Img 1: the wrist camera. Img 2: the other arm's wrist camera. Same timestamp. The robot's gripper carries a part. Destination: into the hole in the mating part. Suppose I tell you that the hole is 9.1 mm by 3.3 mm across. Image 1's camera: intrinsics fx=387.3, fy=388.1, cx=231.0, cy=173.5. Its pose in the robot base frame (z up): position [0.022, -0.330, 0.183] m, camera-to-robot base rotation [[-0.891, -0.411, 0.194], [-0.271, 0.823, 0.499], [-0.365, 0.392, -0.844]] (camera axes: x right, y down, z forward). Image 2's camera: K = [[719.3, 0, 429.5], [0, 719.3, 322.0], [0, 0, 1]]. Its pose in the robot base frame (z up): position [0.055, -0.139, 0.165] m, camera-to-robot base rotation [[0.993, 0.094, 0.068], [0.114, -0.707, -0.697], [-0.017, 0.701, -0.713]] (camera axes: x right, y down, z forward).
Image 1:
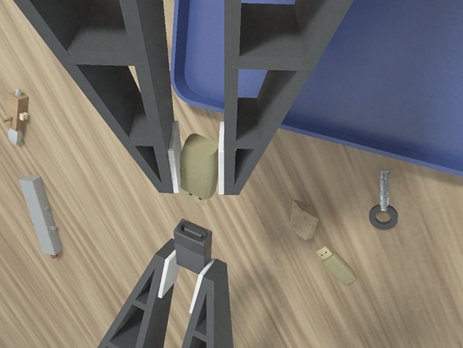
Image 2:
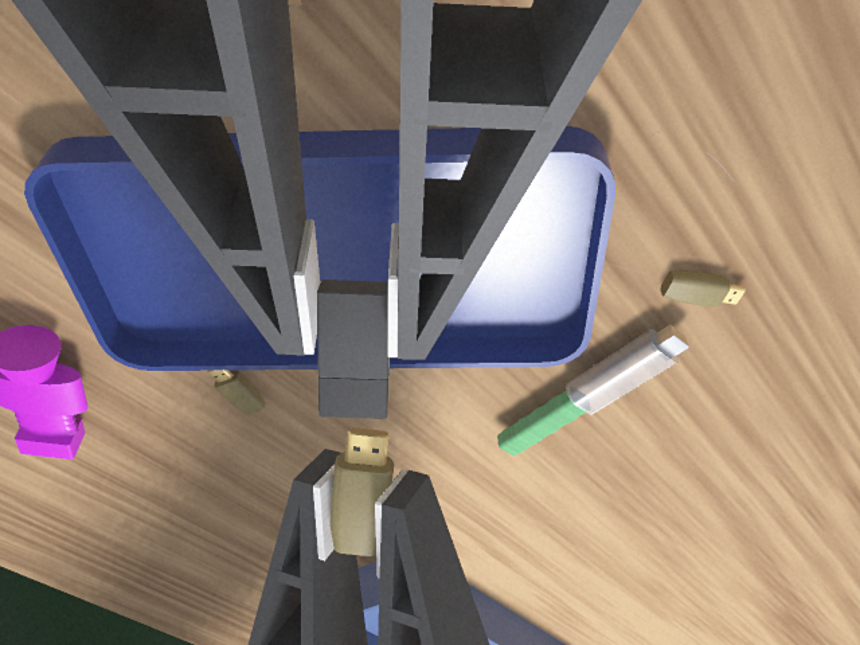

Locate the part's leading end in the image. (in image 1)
[196, 199]
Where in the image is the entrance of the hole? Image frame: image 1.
[192, 231]
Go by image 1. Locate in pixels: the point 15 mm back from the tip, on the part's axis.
[199, 172]
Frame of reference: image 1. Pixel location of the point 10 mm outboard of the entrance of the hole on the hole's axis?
[192, 214]
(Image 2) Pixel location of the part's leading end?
[368, 431]
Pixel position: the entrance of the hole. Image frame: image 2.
[354, 410]
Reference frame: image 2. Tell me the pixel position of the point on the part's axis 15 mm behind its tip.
[361, 495]
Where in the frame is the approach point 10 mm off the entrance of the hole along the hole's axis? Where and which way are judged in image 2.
[354, 456]
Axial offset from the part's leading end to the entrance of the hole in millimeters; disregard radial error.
8.7 mm
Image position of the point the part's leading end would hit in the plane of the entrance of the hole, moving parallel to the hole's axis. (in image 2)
[368, 392]
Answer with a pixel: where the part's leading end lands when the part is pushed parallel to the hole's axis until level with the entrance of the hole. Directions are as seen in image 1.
[196, 214]
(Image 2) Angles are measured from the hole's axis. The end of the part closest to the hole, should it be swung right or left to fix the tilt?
It should be swung left.
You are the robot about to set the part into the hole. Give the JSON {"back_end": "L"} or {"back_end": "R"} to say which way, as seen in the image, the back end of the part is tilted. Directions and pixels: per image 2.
{"back_end": "L"}
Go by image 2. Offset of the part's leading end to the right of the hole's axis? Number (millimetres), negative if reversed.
2.6
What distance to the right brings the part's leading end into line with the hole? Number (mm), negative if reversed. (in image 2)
-2.6
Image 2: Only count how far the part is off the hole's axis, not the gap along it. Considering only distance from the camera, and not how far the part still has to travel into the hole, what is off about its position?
It is too far from the camera
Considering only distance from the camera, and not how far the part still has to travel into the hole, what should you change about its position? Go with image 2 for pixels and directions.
Move it closer to the camera
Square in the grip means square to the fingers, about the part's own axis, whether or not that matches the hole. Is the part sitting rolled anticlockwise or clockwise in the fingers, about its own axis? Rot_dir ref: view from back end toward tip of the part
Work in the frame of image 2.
clockwise
